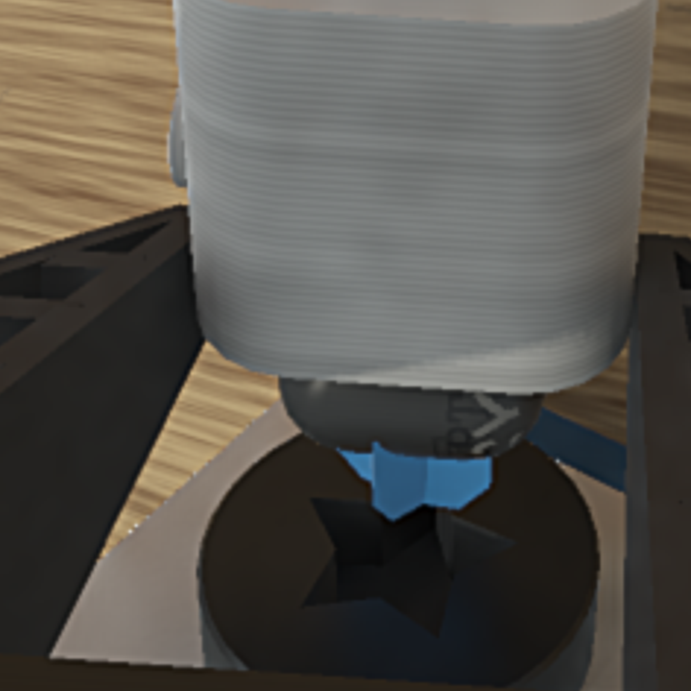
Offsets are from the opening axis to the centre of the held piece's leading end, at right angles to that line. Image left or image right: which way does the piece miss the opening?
Image right
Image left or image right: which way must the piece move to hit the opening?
Image left
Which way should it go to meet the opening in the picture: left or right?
Left
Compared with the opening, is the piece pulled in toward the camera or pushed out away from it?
Pushed out
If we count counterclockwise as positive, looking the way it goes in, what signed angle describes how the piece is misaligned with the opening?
28°
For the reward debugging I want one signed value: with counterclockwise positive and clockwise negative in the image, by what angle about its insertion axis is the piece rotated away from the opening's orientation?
28°
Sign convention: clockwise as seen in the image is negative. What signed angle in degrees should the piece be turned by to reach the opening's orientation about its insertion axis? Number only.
-28
